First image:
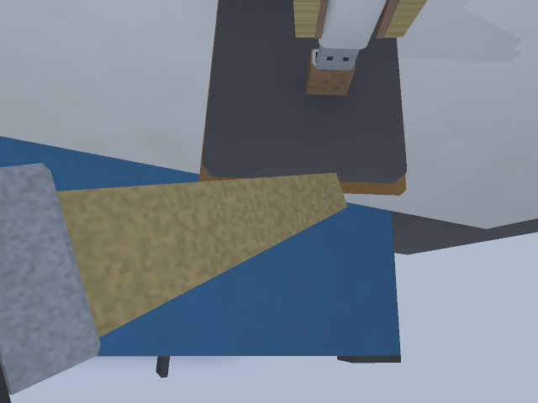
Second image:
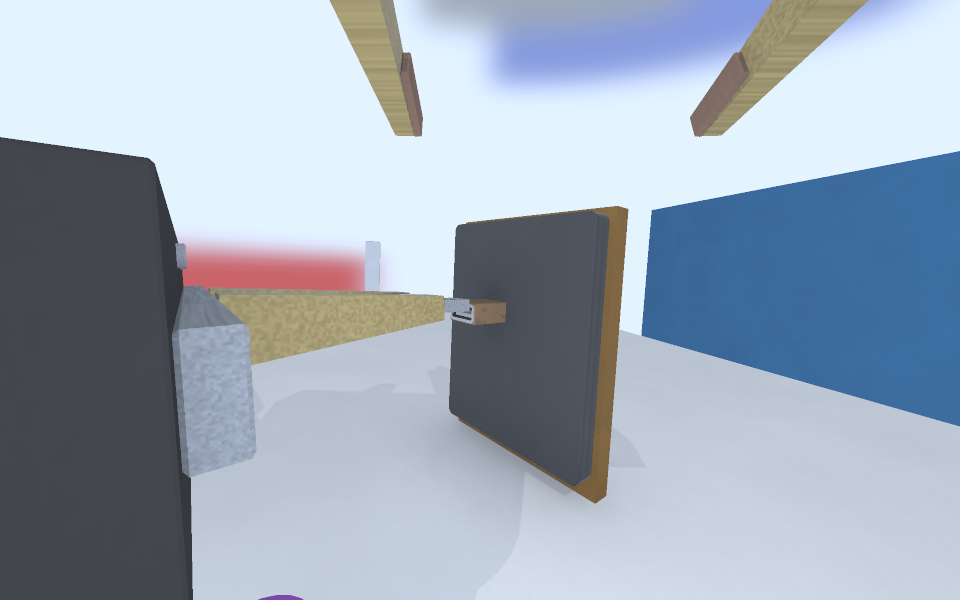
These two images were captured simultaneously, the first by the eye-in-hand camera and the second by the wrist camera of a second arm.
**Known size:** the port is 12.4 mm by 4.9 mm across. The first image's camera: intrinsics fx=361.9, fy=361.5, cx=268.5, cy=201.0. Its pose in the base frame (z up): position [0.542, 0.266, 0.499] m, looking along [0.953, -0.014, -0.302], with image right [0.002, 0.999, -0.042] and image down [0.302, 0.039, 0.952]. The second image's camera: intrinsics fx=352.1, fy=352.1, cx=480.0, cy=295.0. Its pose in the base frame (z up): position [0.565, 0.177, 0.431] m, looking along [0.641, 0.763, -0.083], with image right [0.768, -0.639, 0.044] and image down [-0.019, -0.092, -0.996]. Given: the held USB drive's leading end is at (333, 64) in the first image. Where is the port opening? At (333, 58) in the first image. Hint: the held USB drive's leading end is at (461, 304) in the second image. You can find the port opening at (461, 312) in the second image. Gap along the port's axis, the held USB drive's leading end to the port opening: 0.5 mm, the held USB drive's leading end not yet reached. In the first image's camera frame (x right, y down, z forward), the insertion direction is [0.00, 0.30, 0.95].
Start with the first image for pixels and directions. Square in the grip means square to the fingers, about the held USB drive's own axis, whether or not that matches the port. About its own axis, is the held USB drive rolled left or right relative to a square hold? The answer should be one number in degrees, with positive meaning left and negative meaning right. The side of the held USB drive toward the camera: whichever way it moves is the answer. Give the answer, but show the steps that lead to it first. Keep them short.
Across its tip, its midline runs from (316, 64) to (350, 65)
Square in the fingers, that would run from (316, 64) to (350, 65)
So it's rolled about 0°
Answer: 0
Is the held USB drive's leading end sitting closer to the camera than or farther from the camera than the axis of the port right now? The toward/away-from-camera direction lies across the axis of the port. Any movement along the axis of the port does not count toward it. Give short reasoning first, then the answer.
The first image: tip at (333, 64), port at (333, 58)
The second image: tip at (461, 304), port at (461, 312)
Let g be the gap along the axis, d the offset away from the first image's camera, and s the offset to the right in the first image
s ≈ 0.7 mm
In the first image it looks -2.0 mm out along the axis: 0.64 g + 0.76 d = -2.0
In the second image it looks -3.0 mm across the axis (down is positive): 0.93 d - 0.37 s = -3.0
Solving: g = 0.4 mm, d = -2.9 mm
Answer: closer
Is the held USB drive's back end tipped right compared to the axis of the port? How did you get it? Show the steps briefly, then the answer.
Tip at (333, 64)
20 mm back along its center line: (348, 19)
If it were straight, that would be at (345, 19)
The difference has a component of 3.5 px right
At about 3.45 px/mm, that's 3.5 / 3.45 = 1.0 mm
Its back end leans asin(1.0 / 20) = 3° that way, so its tip points left
Answer: yes
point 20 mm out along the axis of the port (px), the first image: (344, 12)
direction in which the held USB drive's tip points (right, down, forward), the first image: [-0.05, 0.30, 0.95]
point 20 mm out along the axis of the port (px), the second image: (415, 314)
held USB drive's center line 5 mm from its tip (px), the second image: (449, 304)
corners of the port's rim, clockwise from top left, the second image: (452, 304), (471, 307), (471, 320), (452, 316)
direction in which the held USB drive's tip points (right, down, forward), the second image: [0.80, -0.01, 0.60]
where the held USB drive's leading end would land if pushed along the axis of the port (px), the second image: (461, 304)
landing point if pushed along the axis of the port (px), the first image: (333, 65)
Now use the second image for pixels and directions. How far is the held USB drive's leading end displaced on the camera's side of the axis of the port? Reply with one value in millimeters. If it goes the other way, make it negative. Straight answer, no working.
0.4
